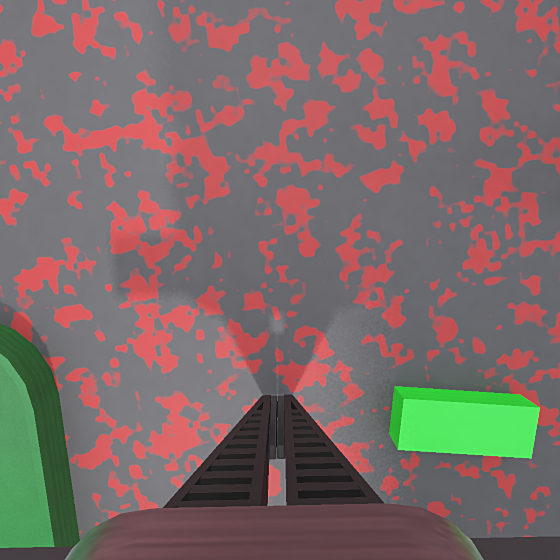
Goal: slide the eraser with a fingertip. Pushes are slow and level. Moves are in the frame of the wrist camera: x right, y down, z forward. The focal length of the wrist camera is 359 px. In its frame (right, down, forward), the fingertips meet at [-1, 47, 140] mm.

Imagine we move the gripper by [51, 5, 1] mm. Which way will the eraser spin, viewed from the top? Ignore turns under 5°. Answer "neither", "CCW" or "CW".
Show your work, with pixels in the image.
The push goes from [277, 401] to [407, 414].
In the image, it goes mostly right.
The center of mass is at [460, 421].
The push's line passes through the center of mass.
Pushing right, through the center of mass, slides it with almost no turn.
Answer: neither

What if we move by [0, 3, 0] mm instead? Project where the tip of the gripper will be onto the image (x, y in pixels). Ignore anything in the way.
[277, 409]
